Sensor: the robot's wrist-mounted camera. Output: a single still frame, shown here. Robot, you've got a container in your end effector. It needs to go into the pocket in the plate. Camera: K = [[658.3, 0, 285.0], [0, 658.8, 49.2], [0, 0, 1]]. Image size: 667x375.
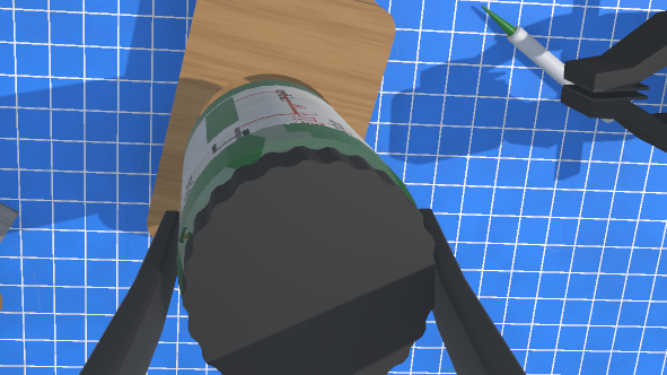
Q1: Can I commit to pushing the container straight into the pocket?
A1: No. Tilt the container's rear end 5° left and 6° away from the camera, pivoting on its leading end. Shift the container 10.1 mm away from the camera. Then push it straight in.
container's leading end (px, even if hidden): x=268, y=162
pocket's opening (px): x=267, y=146
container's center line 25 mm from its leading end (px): x=276, y=182
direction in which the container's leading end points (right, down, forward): [-0.13, -0.12, 0.98]
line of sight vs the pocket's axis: 22°
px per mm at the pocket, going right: 2.2
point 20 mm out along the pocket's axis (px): x=268, y=163
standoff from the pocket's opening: 42.1 mm
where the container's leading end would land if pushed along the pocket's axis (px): x=265, y=125
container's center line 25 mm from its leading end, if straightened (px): x=270, y=190
